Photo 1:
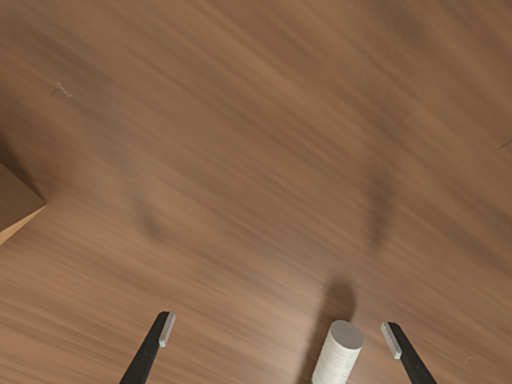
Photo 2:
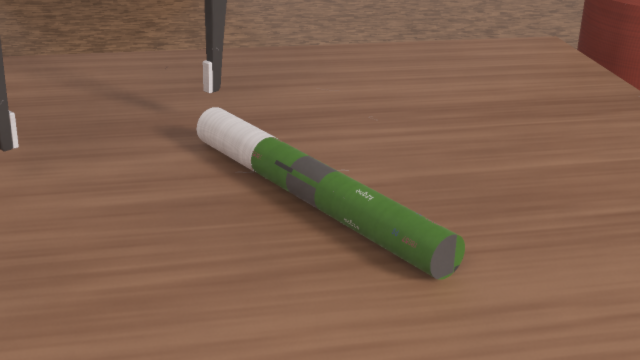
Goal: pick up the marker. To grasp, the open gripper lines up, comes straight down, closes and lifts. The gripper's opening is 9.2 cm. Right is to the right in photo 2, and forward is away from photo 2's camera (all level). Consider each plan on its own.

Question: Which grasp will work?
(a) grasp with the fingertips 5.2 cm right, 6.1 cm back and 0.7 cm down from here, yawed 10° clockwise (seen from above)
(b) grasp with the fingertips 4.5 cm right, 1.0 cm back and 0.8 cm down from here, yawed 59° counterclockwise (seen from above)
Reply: (a)
